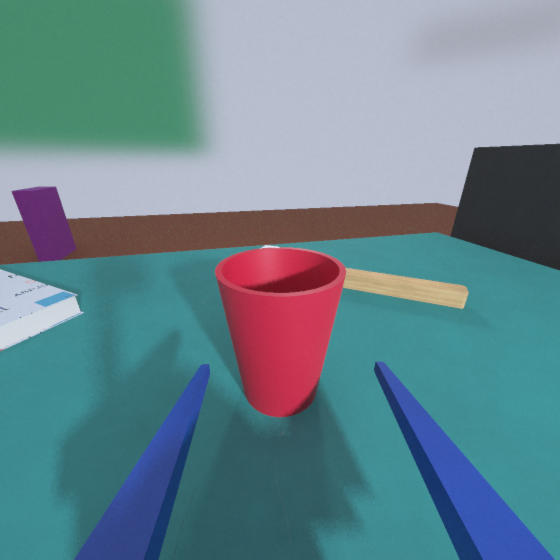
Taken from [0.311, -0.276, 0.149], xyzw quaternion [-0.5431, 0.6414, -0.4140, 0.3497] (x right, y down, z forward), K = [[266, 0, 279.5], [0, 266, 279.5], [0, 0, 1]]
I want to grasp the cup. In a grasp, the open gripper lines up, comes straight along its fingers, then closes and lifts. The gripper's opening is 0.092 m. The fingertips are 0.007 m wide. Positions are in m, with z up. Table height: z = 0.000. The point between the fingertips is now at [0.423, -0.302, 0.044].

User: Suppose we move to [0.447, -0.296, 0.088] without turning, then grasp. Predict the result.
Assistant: It's held firmly, and lifts cleanly.

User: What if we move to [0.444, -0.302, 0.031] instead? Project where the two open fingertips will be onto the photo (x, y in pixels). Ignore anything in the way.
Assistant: [214, 359] and [355, 357]

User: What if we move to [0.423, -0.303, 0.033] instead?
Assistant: [214, 382] and [374, 380]
